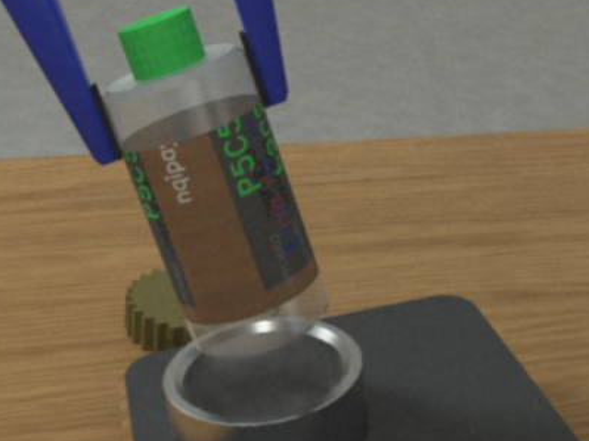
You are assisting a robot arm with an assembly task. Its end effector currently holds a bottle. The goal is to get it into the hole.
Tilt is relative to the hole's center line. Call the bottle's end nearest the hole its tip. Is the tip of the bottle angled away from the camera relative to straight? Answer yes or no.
no

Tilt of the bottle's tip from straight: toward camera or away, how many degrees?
Toward, 7.2°

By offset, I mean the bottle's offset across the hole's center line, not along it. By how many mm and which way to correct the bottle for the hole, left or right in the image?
2.0 mm left

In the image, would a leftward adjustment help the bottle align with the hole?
Yes

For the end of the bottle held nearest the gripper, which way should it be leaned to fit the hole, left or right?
right

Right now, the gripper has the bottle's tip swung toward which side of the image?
Right

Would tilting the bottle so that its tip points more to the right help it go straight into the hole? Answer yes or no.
no
